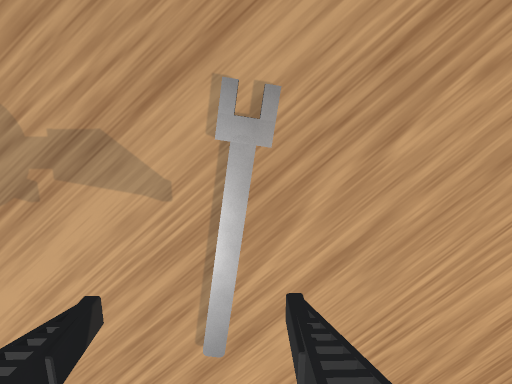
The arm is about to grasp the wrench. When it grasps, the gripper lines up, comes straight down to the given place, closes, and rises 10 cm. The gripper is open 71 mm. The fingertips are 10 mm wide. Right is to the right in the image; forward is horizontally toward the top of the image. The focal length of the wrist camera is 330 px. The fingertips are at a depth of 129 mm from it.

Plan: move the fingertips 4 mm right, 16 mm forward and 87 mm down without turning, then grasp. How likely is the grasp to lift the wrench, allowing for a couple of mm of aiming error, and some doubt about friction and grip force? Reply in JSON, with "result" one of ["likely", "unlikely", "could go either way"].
{"result": "could go either way"}

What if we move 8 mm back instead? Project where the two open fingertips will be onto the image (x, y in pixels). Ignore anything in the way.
(105, 327) and (285, 324)

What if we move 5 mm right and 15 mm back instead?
(119, 341) and (296, 338)

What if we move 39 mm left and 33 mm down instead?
(50, 270) and (197, 268)
